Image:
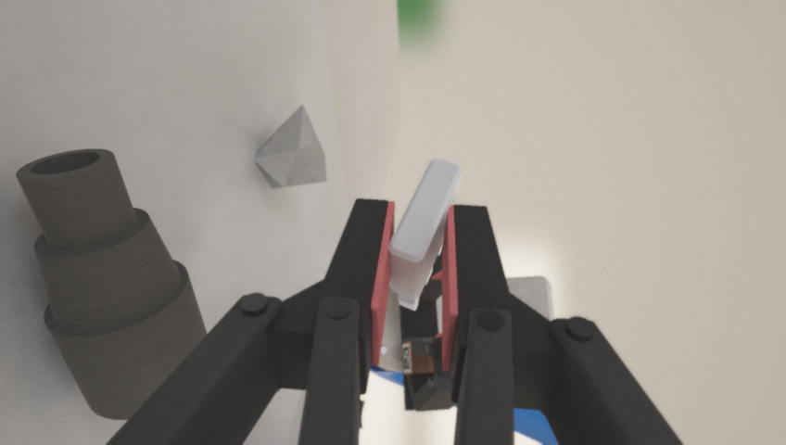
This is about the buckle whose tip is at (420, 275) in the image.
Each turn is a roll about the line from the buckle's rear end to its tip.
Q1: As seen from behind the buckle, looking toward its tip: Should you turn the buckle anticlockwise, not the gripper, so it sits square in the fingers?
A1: Yes
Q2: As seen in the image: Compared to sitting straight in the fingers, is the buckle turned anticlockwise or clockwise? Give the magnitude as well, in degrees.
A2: Clockwise, 19°
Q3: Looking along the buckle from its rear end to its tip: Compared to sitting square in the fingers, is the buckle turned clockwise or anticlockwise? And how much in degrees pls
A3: Clockwise, 19°
